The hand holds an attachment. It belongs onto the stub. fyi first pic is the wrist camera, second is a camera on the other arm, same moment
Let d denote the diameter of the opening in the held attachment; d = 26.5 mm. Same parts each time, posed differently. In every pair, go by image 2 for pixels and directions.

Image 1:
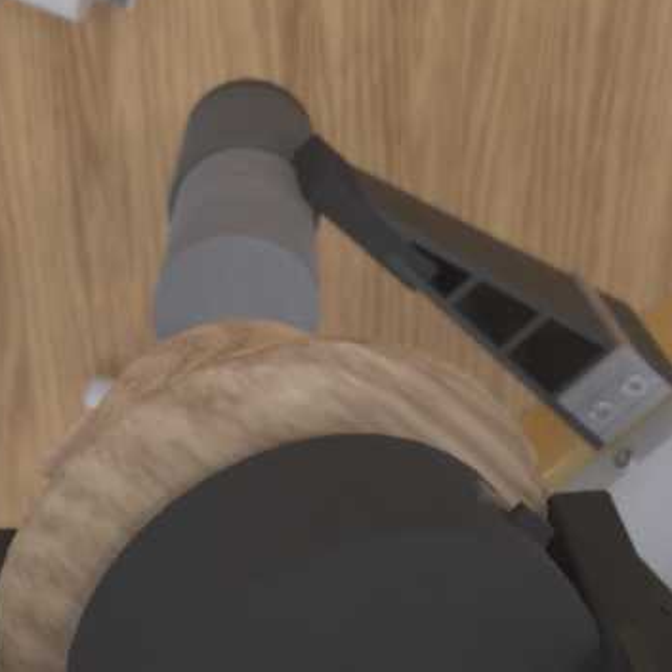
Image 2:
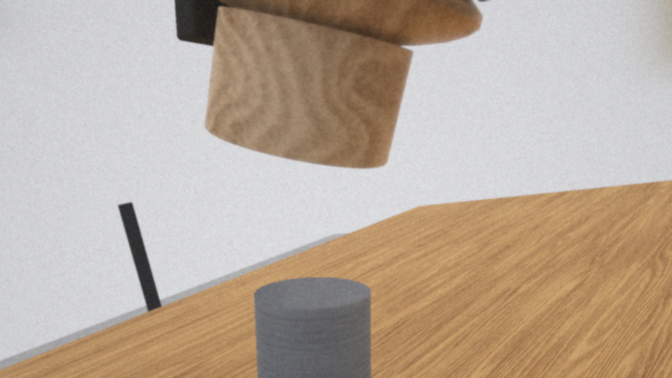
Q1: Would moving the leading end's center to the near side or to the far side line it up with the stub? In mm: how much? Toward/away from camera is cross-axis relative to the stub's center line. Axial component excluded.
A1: Far side, 2.2 mm
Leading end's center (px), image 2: x=298, y=143

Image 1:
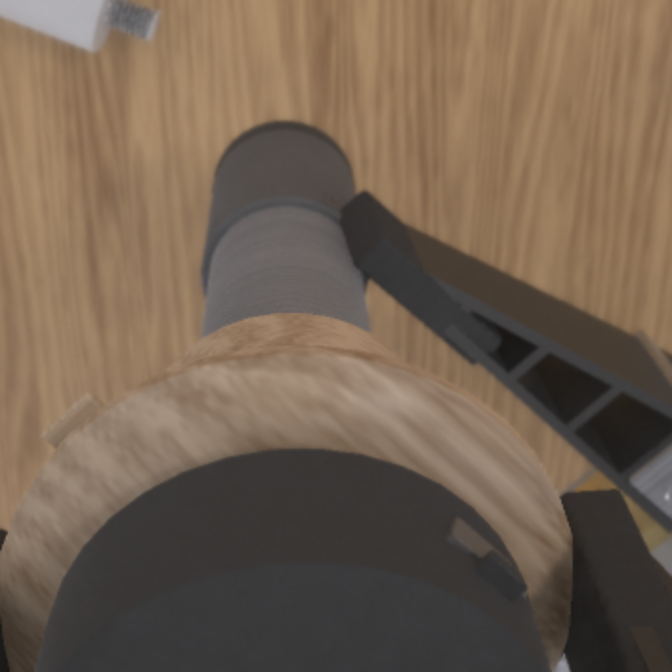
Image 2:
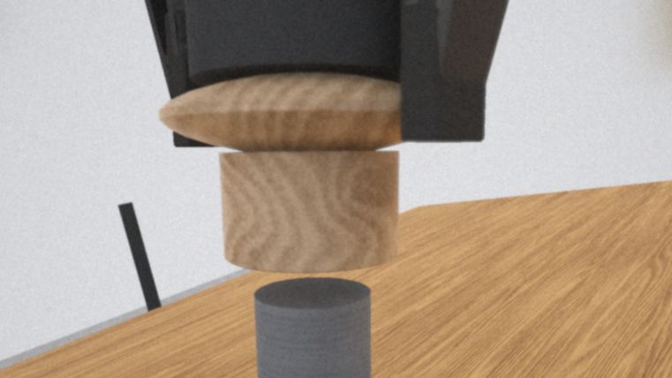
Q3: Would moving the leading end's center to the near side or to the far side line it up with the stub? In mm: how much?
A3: Near side, 0.1 mm
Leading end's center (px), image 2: x=312, y=253
